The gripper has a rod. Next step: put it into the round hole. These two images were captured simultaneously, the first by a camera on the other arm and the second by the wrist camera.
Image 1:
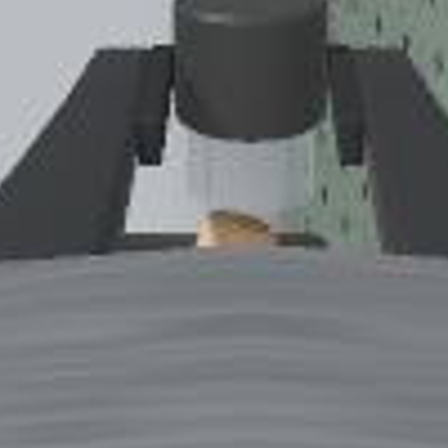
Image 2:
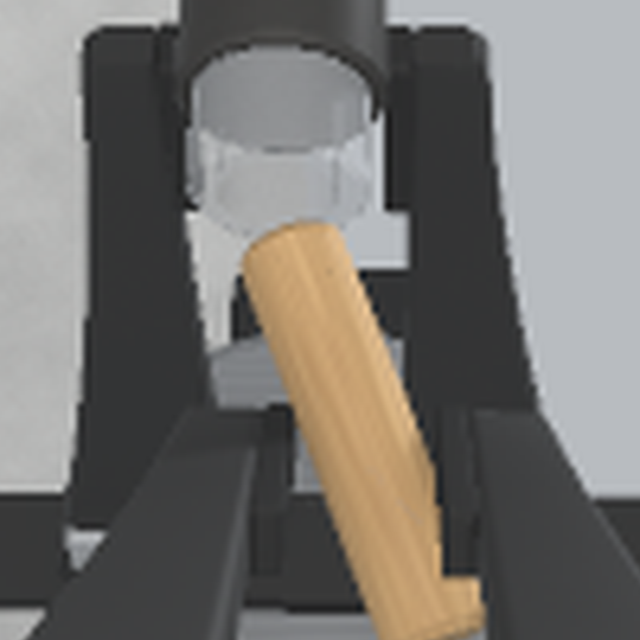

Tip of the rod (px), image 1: x=245, y=220
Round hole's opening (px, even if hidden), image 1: x=250, y=189
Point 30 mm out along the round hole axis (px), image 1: x=250, y=408
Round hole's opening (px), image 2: x=278, y=196
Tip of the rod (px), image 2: x=286, y=240
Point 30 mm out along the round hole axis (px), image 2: x=266, y=538
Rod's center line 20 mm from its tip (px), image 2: x=371, y=463
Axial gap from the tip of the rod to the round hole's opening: 3.2 mm
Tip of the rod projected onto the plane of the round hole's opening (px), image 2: x=287, y=206
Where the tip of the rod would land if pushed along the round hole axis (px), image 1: x=244, y=195
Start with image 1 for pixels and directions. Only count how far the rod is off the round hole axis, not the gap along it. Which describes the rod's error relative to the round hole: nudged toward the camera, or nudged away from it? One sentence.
It's nudged toward the camera.
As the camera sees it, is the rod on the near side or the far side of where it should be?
the near side
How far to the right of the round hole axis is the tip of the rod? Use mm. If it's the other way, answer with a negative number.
-0.7
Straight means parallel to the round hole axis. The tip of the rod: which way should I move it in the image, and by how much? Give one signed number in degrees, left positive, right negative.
21°
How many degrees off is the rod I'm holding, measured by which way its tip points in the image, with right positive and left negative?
21°
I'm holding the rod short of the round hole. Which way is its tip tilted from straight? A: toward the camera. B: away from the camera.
B
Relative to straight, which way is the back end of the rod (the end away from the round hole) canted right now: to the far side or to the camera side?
Camera side
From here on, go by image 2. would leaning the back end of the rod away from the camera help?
no
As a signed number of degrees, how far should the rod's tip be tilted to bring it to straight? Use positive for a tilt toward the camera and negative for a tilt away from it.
-9°
